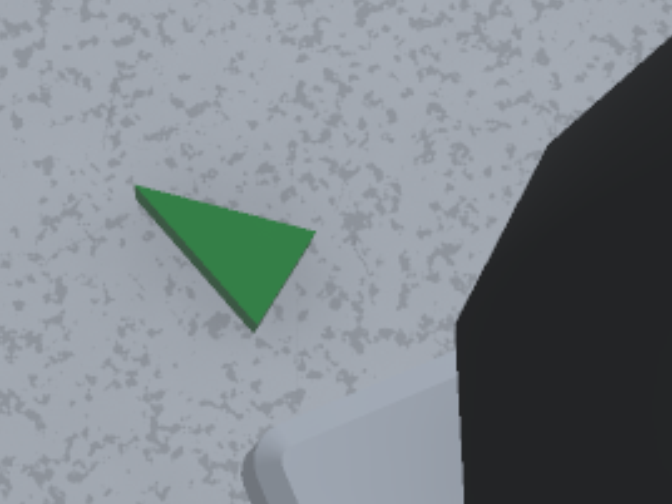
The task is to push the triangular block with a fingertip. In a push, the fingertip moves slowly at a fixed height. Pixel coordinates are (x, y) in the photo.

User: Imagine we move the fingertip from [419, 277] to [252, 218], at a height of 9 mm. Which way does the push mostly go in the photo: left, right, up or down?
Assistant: left

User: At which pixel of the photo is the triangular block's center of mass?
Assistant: [234, 252]

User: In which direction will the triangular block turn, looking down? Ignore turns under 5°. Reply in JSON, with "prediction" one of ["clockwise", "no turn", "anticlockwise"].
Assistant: {"prediction": "anticlockwise"}
